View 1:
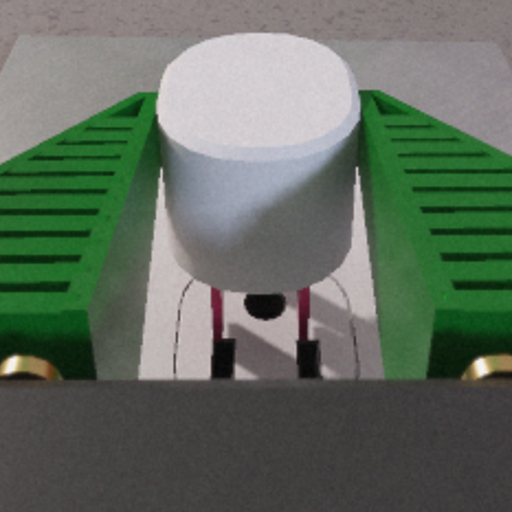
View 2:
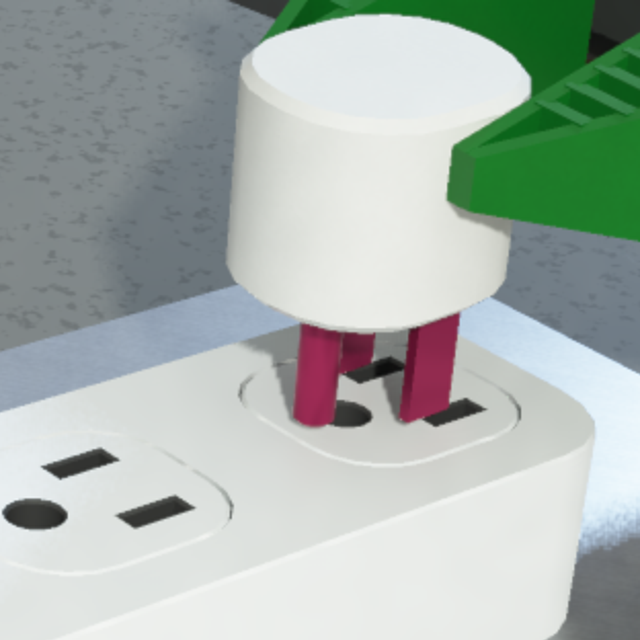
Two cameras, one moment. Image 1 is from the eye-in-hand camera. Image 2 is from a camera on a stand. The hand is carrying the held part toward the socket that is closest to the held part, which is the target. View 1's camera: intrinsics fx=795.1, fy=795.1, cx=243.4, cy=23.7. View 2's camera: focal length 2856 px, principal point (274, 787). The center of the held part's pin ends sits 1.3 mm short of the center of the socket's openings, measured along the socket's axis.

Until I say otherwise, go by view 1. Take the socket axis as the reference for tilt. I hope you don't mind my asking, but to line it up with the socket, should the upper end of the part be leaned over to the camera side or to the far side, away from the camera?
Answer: Camera side

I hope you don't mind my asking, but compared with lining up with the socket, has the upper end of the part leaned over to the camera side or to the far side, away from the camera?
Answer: Far side

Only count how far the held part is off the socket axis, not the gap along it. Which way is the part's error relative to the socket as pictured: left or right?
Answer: Left

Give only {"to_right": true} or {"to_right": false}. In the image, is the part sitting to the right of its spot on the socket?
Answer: {"to_right": false}

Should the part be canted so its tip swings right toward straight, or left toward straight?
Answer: Left

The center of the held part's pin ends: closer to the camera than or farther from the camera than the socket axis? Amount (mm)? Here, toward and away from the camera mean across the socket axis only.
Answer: 5.3 mm farther

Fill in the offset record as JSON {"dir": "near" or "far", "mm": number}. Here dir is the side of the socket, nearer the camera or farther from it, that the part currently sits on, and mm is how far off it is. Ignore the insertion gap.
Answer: {"dir": "far", "mm": 5.3}
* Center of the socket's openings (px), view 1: (265, 333)
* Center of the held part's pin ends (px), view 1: (260, 299)
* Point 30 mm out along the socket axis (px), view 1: (271, 183)
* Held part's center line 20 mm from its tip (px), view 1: (259, 201)
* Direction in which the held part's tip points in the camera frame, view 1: [0.02, 0.88, 0.47]
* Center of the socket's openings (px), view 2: (380, 401)
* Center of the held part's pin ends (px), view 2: (351, 405)
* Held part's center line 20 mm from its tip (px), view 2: (368, 242)
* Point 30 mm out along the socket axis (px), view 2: (409, 151)
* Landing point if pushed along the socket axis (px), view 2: (350, 415)
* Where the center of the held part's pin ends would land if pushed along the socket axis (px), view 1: (260, 305)
